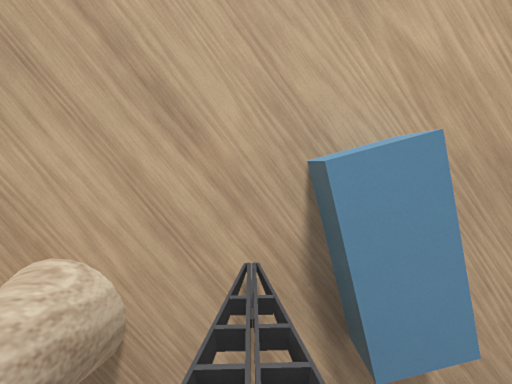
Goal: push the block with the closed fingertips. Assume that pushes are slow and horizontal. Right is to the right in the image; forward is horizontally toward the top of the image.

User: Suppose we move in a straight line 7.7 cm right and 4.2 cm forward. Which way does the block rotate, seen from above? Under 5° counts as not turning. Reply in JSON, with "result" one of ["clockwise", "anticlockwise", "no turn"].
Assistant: {"result": "clockwise"}

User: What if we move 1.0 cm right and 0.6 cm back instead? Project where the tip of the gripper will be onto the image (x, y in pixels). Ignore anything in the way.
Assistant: (268, 276)

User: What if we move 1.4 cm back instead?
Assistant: (251, 289)
